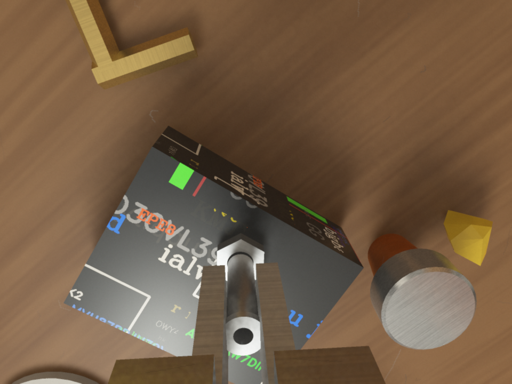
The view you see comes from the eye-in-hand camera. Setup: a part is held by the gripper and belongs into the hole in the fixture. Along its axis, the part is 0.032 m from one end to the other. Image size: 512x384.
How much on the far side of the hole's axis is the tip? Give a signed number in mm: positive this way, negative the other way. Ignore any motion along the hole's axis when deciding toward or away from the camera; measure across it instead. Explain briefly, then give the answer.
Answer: Tip at (240, 265), hole at (240, 263)
Gap along the axis ≈ 1.2 mm
Pushed straight in, it lands at (240, 263)
Its miss has a component of 0.2 px away from the camera
Scale that way ≈ 3.06 px/mm
Offset = 0.2 / 3.06 = 0.1 mm
Final answer: 0.1
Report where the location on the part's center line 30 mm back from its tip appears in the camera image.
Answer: (243, 329)
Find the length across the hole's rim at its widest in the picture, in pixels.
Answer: 27 px
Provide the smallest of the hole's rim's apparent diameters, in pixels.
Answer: 24 px
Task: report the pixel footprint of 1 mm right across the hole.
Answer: 3.4
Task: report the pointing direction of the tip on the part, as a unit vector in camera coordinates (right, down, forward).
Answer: [-0.05, -0.32, 0.94]
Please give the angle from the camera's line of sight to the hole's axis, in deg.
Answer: 28°
